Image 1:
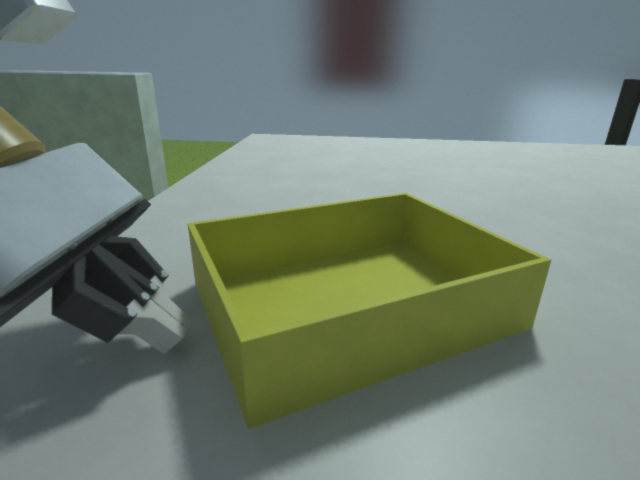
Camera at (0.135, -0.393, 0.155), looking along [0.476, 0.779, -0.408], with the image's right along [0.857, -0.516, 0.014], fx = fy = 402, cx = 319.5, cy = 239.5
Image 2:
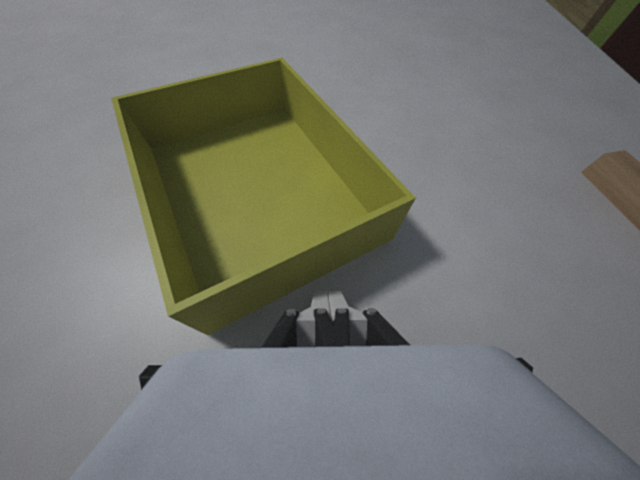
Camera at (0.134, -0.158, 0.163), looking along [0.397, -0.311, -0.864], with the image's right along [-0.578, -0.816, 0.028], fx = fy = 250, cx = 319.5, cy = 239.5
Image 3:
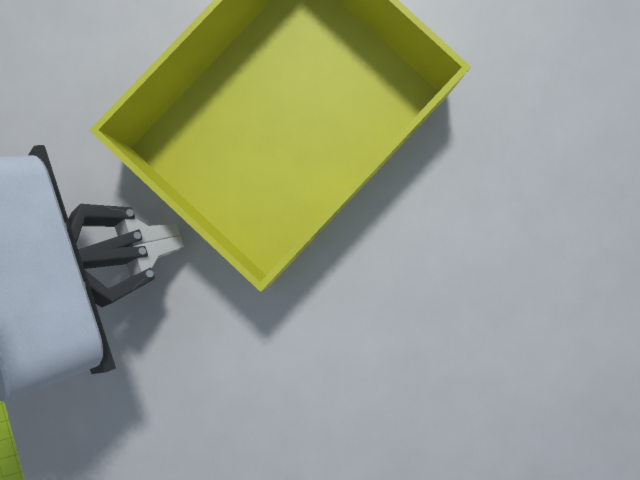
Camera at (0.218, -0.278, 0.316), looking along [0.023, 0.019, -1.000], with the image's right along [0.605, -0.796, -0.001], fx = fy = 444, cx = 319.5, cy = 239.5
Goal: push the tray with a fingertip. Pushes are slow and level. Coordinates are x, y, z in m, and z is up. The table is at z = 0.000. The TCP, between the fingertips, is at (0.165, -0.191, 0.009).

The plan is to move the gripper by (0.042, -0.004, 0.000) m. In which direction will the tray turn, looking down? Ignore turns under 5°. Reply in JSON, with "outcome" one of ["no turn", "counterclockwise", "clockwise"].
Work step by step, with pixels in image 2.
The push goes from (327, 303) to (296, 250).
In image 2, it goes mostly up.
The center of mass is at (254, 176). Projected to the push's height, it's at (256, 183).
The push's line passes through the center of mass.
Pushing up, through the center of mass, slides it with almost no turn.
Answer: {"outcome": "no turn"}
